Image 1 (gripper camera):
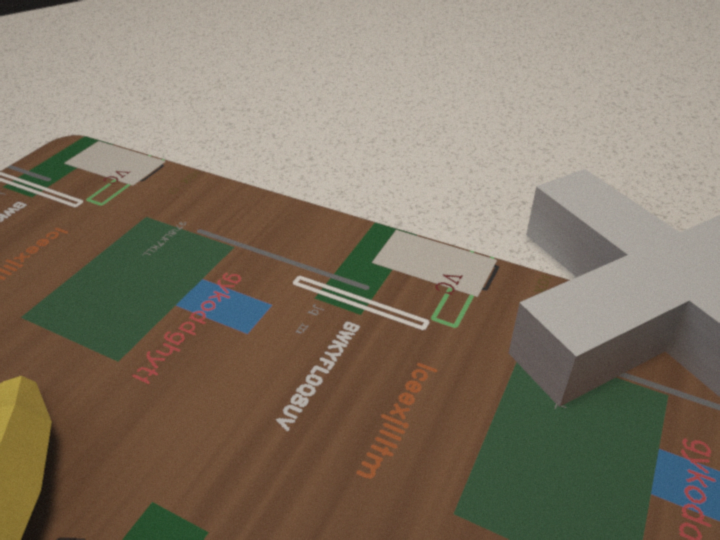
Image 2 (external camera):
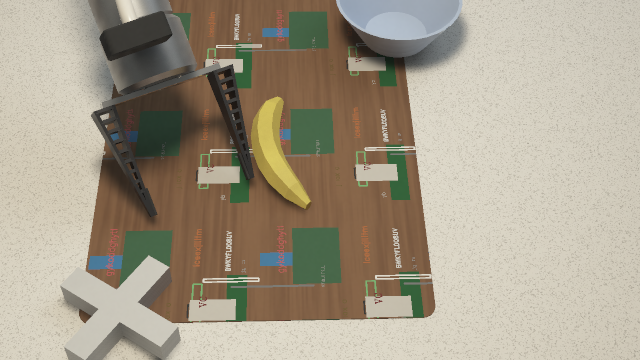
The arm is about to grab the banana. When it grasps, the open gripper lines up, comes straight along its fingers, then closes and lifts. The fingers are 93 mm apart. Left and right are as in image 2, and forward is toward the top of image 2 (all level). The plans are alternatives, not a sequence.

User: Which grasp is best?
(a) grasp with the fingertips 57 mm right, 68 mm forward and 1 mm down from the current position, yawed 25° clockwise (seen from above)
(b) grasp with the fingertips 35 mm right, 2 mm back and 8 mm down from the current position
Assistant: (a)

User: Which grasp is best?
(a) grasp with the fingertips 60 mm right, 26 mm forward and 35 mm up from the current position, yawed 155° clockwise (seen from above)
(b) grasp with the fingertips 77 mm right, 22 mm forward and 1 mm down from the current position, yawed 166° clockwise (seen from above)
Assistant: (b)

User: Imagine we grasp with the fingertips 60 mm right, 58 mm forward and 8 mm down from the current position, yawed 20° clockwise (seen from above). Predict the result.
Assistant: A finger hits the table on the way in.

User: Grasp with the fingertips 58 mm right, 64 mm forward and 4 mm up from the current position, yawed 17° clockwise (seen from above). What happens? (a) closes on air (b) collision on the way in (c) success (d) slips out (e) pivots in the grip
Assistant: c

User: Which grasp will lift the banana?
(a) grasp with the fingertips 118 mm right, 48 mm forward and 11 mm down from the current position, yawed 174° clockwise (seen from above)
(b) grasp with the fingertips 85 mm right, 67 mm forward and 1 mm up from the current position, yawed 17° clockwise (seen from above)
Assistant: (b)

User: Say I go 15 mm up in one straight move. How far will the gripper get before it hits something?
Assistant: All the way
